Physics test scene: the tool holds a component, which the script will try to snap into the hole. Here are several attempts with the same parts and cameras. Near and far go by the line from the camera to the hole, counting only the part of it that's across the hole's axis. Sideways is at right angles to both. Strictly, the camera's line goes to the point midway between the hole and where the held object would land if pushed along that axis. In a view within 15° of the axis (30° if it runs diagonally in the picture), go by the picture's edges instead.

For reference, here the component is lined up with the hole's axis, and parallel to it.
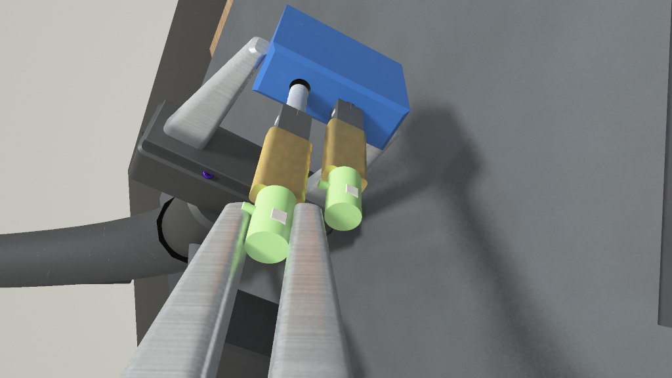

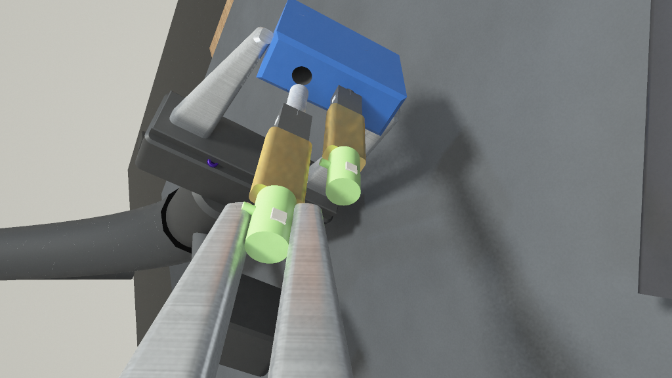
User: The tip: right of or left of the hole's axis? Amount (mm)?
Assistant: 0.2 mm right
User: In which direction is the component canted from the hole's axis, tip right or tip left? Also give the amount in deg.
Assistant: 0°
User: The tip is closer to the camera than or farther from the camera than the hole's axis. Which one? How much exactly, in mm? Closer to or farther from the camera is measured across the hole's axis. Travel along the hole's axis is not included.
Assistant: 0.2 mm closer
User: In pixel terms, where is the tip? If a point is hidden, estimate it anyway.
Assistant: [299, 91]
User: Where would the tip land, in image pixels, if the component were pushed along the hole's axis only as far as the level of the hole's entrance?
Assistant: [302, 75]
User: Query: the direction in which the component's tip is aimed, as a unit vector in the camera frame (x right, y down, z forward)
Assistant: [0.03, -0.62, 0.78]

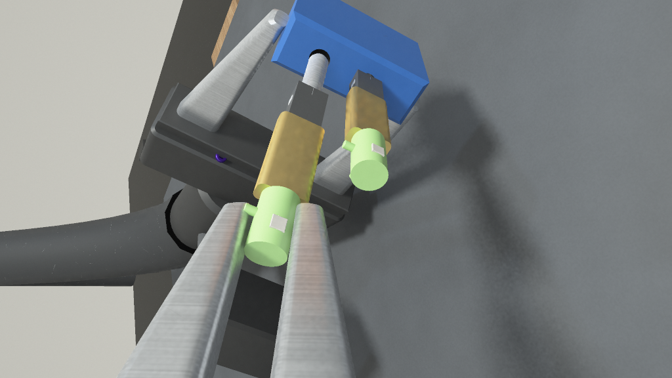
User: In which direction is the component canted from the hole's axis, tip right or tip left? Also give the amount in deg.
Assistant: 4° right
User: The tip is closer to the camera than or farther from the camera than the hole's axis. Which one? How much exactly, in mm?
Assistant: 2.9 mm closer
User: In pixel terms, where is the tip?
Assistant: [319, 60]
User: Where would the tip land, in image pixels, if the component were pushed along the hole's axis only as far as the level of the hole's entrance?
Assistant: [320, 49]
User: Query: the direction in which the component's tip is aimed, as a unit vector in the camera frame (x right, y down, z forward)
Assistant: [0.13, -0.75, 0.65]

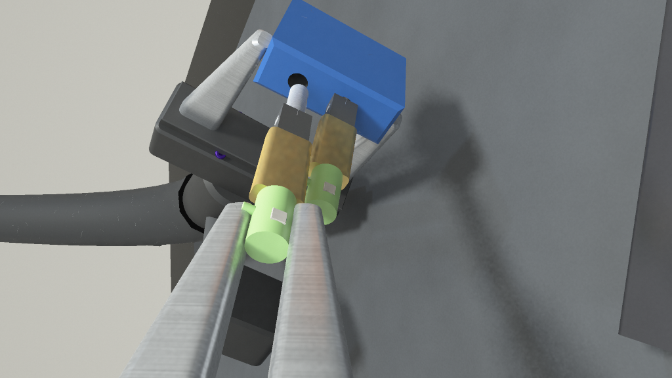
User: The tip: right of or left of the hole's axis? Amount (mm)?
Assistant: 1.3 mm right
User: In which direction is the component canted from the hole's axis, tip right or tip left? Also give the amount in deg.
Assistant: 4° left
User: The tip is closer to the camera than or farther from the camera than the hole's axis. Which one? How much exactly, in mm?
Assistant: 2.2 mm closer
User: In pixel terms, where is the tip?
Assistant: [299, 91]
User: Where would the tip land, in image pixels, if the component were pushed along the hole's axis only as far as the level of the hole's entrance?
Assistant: [304, 78]
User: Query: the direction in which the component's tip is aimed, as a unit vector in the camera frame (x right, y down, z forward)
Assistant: [0.03, -0.62, 0.78]

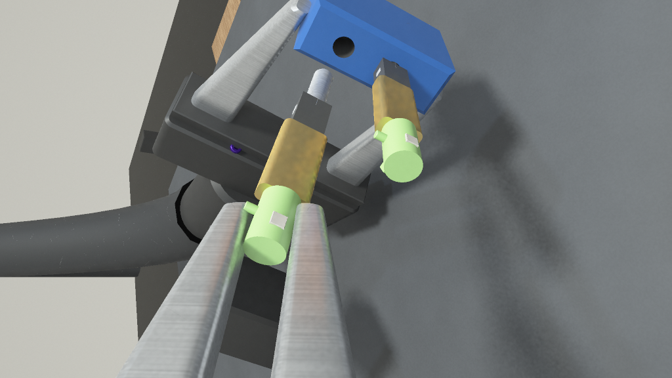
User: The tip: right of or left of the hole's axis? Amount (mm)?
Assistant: 4.9 mm left
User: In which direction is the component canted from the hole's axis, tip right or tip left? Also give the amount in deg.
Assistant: 6° right
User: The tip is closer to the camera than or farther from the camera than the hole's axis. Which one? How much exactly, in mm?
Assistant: 6.3 mm farther
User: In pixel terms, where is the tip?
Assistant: [323, 75]
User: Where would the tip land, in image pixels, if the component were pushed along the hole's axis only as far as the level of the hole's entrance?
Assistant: [325, 66]
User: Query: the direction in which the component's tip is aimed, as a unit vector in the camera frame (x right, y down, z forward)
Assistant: [0.15, -0.69, 0.71]

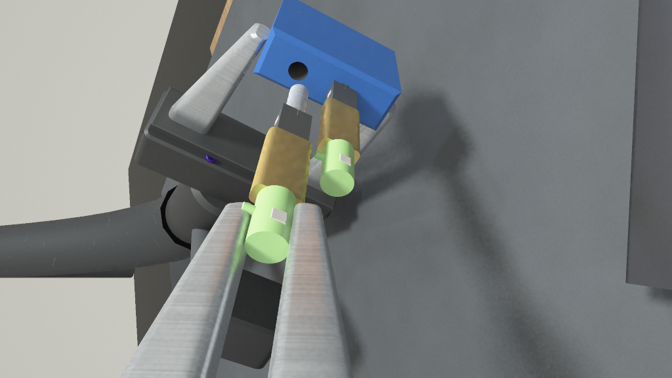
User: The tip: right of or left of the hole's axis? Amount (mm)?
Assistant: 1.7 mm right
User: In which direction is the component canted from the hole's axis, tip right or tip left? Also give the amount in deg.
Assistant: 0°
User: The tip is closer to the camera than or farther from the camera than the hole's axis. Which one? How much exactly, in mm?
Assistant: 0.5 mm closer
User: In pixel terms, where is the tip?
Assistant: [299, 91]
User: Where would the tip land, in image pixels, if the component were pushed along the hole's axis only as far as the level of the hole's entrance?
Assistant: [303, 71]
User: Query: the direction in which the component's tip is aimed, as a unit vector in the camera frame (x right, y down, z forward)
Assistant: [0.03, -0.62, 0.78]

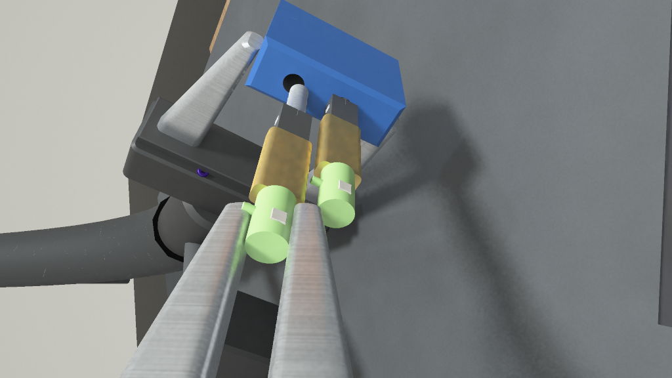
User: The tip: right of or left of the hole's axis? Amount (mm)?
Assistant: 2.1 mm right
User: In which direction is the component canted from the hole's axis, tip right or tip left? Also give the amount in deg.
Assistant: 0°
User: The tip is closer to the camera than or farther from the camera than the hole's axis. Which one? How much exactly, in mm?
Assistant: 1.7 mm farther
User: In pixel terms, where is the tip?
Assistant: [299, 91]
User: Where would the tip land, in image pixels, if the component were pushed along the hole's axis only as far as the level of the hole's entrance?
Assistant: [299, 91]
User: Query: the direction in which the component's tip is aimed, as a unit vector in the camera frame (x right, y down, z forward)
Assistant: [0.03, -0.62, 0.78]

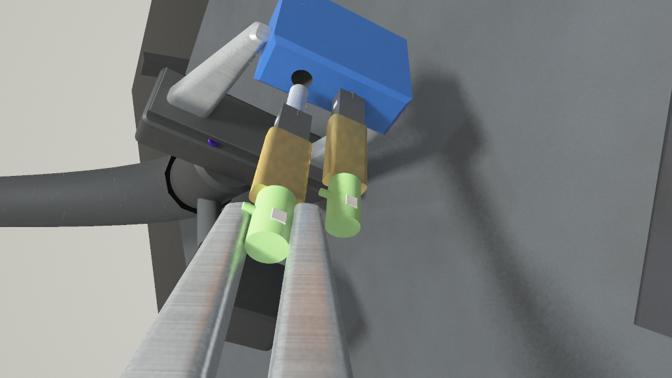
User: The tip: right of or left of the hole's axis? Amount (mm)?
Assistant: 0.1 mm left
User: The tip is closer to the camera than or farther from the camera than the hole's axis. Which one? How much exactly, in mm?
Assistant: 2.1 mm farther
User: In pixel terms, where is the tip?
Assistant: [299, 91]
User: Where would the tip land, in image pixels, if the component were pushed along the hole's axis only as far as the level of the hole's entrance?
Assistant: [300, 84]
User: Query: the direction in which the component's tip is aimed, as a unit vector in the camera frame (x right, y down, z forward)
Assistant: [0.03, -0.62, 0.78]
